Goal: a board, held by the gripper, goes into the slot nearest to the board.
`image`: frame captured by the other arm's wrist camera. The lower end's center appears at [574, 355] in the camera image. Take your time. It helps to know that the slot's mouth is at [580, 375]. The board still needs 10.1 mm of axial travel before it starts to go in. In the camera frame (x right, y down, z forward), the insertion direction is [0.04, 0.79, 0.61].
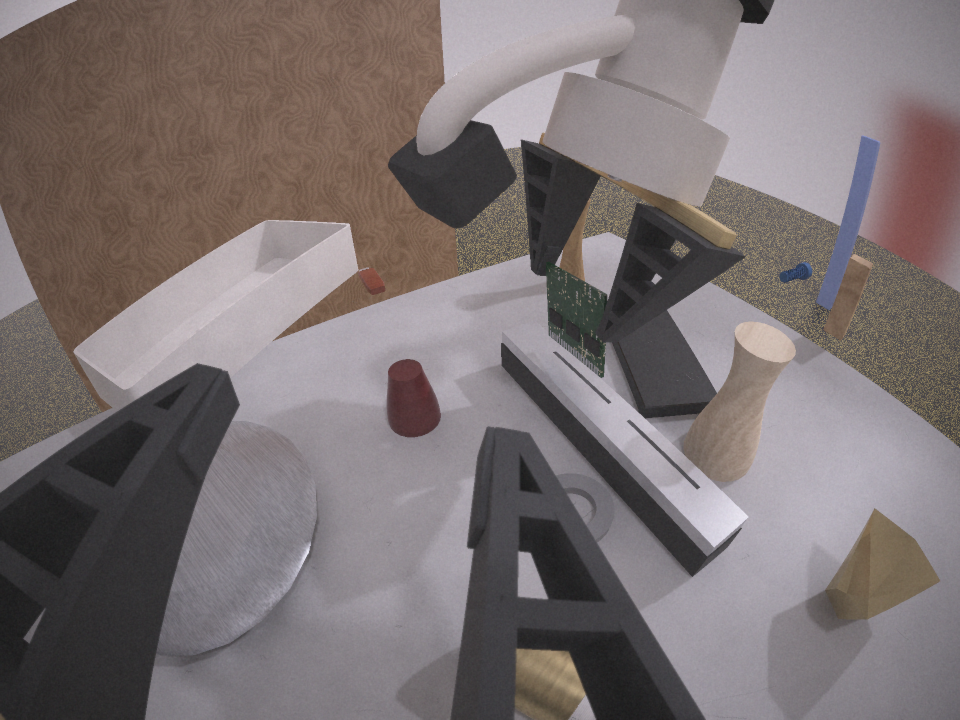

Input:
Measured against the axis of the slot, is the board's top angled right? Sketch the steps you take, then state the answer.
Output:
Lower end at [574, 355]
30 mm back along its center line: [574, 295]
If it were straight, that would be at [579, 298]
The difference has a component of 6.0 px left
At about 2.37 px/mm, that's 6.0 / 2.37 = 2.5 mm
Its top leans asin(2.5 / 30) = 5° that way, so its lower end points right
Answer: no

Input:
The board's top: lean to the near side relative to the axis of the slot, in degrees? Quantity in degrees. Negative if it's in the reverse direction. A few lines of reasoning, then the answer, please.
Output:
If it were straight, the board would be seen about 53° from end-on
It's seen about 57° from end-on
Its top leans 57 - 53 = 4° to the far side, so its lower end points to the near side
Answer: -4

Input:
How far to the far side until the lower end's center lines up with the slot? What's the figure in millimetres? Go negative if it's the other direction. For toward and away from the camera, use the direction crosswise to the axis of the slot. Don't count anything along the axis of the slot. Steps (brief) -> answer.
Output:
Lower end at [574, 355], slot at [580, 375]
Gap along the axis ≈ 10.1 mm
Pushed straight in, it lands at [572, 371]
Its miss has a component of 3.0 px to the far side
Scale that way ≈ 1.37 px/mm
Offset = 3.0 / 1.37 = 2.2 mm
Answer: -2.2
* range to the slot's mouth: 20.7 cm
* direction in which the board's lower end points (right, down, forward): [0.10, 0.84, 0.54]
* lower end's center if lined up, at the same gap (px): [582, 358]
